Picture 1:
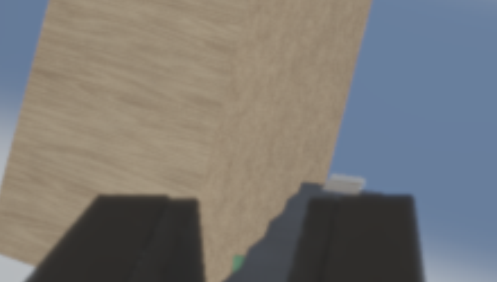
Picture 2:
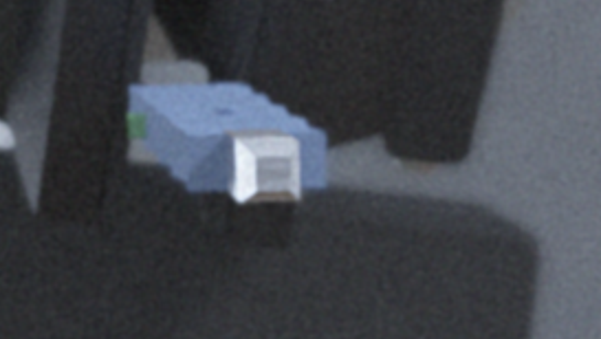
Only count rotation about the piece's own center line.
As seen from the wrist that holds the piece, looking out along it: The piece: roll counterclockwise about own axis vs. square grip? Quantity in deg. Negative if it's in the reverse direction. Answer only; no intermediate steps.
-8

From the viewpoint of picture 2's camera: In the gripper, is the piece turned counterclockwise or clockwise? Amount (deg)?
counterclockwise, 8°

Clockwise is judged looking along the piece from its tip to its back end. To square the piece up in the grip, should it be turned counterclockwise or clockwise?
clockwise

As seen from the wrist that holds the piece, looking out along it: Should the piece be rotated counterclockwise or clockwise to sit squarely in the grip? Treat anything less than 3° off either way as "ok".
counterclockwise
